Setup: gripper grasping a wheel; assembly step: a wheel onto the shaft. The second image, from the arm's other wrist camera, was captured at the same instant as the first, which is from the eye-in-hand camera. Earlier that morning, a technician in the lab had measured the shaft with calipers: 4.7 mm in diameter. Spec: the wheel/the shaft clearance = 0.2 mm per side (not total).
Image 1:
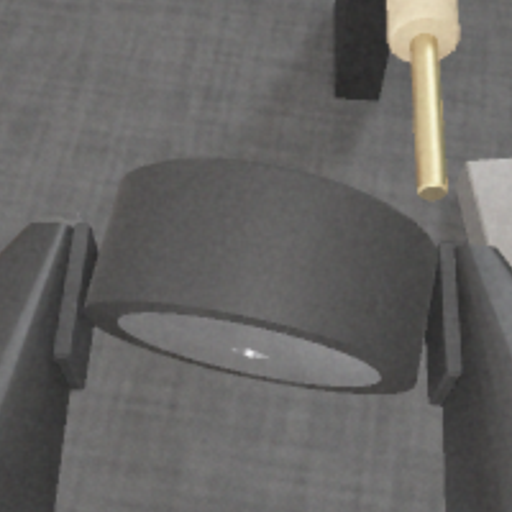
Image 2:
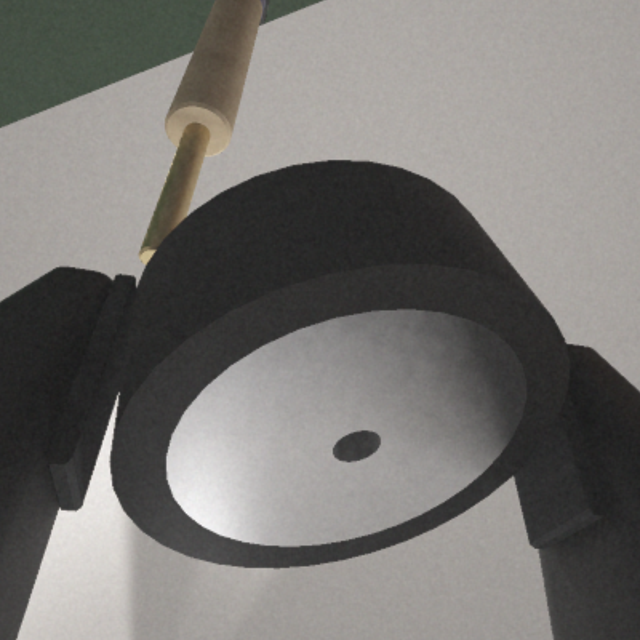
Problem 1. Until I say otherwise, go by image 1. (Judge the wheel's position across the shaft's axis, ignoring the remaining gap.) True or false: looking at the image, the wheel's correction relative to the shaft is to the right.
True
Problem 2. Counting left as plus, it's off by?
23.2 mm
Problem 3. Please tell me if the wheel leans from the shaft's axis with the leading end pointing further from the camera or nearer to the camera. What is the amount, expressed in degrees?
Nearer, 11°
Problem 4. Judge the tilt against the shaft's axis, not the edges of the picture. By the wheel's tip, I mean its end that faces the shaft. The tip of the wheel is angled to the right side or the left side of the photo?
It is angled to the right side.
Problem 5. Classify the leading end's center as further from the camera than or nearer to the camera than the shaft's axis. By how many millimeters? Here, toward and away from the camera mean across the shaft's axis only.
Nearer, 1.3 mm
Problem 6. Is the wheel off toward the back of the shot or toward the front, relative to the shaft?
Toward the front
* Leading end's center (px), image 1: (278, 227)
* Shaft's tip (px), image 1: (432, 193)
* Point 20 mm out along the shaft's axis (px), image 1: (439, 312)
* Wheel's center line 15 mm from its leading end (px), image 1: (256, 323)
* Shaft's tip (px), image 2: (155, 259)
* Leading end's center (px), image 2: (321, 316)
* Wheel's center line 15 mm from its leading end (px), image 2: (347, 410)
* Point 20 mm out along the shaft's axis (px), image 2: (110, 396)
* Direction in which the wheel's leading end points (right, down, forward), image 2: [-0.22, -0.53, 0.82]
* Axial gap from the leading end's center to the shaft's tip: 6.4 mm
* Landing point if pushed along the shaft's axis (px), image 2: (322, 279)
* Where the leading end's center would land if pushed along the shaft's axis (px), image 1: (279, 190)
